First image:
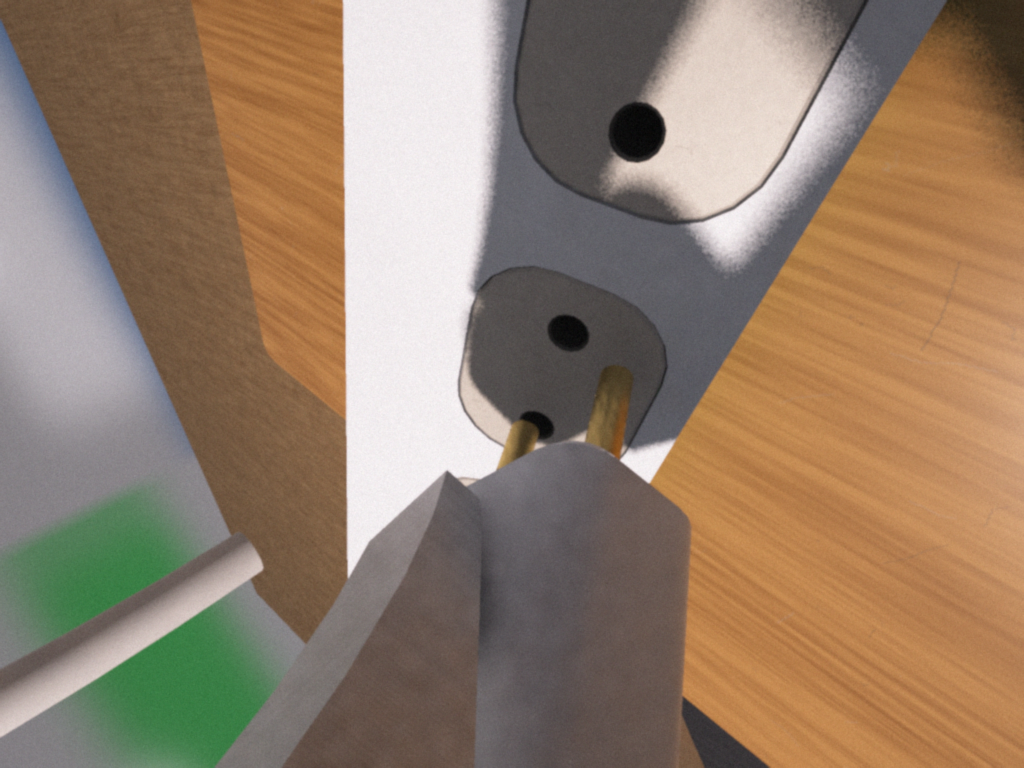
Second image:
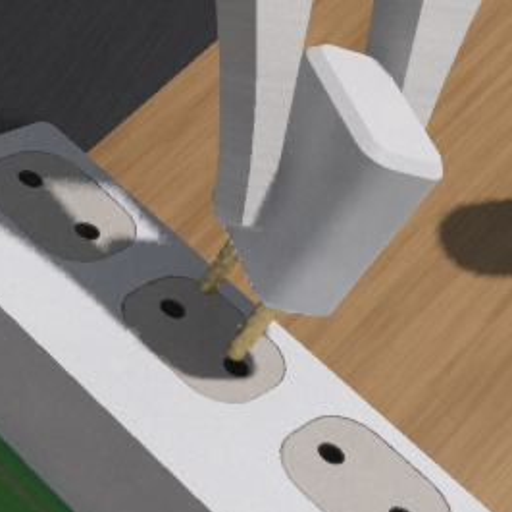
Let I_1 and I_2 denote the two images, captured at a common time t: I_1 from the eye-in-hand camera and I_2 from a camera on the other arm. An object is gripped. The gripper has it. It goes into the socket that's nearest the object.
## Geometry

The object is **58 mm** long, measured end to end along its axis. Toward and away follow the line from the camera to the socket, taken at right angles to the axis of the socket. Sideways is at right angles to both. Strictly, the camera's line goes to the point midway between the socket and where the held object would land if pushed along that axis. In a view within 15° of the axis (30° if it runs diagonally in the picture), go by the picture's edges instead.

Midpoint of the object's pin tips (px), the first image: [567, 403]
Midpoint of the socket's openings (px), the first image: [551, 383]
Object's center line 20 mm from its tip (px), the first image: [534, 524]
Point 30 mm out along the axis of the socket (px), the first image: [463, 545]
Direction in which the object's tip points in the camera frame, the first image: [0.26, -0.69, 0.67]
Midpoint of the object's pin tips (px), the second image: [218, 321]
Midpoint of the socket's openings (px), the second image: [204, 337]
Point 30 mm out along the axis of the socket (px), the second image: [261, 228]
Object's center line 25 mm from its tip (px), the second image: [283, 234]
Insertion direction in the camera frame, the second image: [-0.27, 0.64, 0.72]
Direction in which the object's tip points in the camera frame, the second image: [-0.41, 0.62, 0.67]
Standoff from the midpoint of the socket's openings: 2.9 mm
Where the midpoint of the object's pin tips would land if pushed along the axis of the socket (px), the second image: [213, 331]
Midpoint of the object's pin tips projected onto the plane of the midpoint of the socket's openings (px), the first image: [573, 391]

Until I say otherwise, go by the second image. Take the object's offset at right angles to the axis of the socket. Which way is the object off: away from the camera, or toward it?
away

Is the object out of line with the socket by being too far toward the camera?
No

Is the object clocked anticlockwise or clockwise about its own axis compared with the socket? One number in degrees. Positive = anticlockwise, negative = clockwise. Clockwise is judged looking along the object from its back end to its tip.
-29

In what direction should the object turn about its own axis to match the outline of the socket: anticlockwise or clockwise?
Anticlockwise

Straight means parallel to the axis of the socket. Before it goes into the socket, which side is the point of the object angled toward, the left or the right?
It's angled toward the left.

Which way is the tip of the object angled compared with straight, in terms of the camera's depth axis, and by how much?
Toward the camera, 5°

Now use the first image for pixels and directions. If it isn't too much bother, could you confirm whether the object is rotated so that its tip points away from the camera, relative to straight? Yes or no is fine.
No
